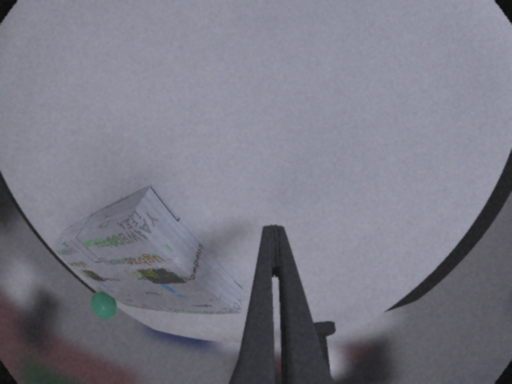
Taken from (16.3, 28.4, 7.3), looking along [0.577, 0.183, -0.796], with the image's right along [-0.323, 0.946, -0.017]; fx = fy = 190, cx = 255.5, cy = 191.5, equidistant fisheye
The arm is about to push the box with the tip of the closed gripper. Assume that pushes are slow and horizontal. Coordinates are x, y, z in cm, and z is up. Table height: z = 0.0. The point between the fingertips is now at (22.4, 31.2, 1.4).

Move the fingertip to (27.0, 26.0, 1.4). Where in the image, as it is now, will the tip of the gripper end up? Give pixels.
(163, 254)

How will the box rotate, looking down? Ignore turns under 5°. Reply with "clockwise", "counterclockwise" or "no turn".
no turn
